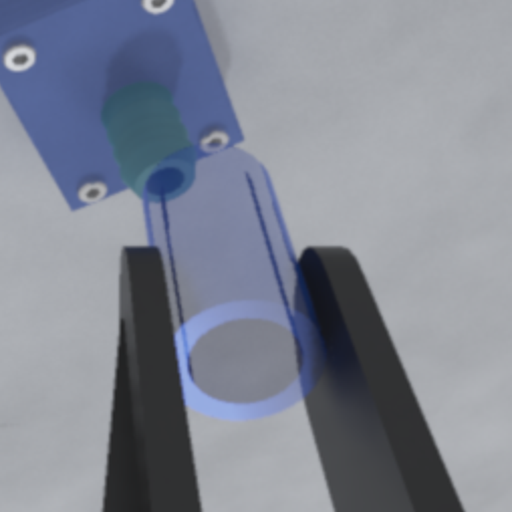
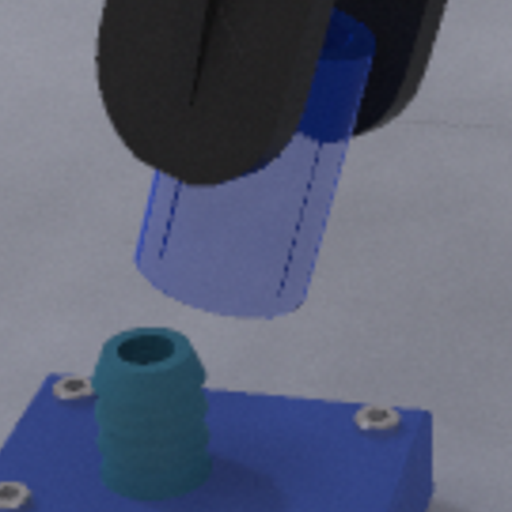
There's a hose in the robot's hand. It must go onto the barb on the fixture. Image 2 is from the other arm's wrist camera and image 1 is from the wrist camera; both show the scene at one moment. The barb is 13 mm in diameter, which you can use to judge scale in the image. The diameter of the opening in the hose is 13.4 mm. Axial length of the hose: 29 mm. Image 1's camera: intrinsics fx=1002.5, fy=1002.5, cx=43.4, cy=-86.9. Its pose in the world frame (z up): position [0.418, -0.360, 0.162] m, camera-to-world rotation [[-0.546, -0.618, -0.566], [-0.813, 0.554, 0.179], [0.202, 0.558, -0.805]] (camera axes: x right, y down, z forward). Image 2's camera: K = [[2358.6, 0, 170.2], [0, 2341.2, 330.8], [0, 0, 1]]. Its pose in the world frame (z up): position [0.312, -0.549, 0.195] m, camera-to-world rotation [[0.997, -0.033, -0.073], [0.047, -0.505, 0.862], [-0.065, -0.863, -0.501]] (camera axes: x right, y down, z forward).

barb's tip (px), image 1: (165, 181)
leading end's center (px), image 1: (207, 196)
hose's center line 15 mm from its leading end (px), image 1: (224, 272)
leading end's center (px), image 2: (220, 276)
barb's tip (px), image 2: (146, 349)
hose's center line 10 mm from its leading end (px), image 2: (241, 192)
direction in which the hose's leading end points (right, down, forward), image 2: [-0.21, 0.86, 0.45]
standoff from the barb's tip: 13.3 mm
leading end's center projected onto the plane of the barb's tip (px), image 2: (226, 382)
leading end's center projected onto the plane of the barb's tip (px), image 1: (178, 128)
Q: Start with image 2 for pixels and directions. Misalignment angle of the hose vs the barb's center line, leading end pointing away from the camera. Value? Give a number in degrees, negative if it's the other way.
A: -1.9
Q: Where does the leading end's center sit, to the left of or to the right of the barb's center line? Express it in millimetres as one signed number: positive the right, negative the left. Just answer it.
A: 8.6
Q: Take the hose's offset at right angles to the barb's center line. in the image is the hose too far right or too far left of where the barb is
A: too far right
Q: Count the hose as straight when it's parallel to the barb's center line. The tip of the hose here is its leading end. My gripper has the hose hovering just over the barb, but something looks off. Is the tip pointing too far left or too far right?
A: Too far left.
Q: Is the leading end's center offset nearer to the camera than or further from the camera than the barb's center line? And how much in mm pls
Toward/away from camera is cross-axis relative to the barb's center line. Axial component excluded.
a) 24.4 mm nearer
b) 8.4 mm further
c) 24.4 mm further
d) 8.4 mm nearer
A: d
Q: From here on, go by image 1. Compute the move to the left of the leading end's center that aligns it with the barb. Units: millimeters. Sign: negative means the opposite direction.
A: 5.0
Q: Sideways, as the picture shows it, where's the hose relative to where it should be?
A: Too far right
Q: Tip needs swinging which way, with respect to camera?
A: Toward the camera.
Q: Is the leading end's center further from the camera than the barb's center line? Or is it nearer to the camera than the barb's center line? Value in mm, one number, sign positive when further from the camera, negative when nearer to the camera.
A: -10.9
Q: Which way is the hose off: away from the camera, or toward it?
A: toward
